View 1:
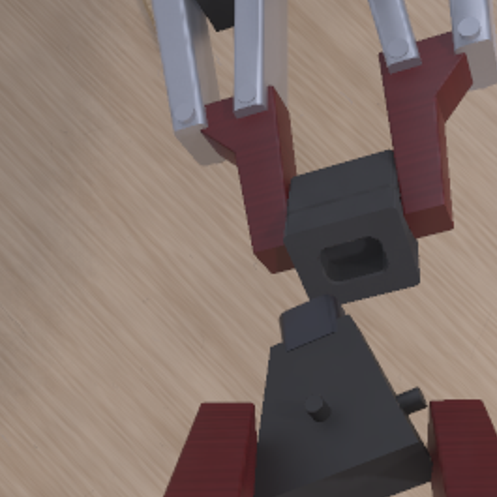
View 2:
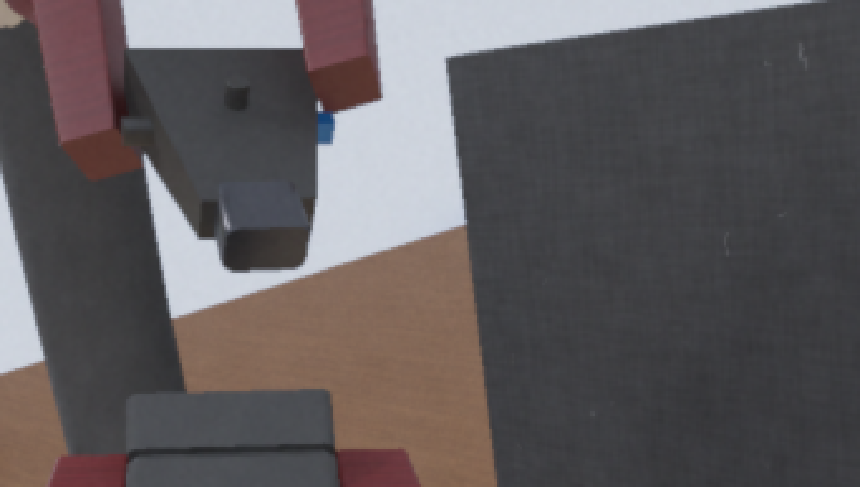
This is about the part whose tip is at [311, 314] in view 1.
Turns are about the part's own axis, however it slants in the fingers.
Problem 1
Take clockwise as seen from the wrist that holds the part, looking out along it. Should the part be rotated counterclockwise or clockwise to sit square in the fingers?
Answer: Clockwise
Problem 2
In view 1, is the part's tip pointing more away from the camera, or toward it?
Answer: Away
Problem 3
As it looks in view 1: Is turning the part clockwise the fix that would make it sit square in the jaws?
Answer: Yes
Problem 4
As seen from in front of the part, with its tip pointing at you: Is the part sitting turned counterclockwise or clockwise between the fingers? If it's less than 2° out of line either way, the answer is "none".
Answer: Clockwise
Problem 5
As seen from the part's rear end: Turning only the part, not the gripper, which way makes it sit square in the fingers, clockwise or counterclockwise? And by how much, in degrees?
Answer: Clockwise, 23°
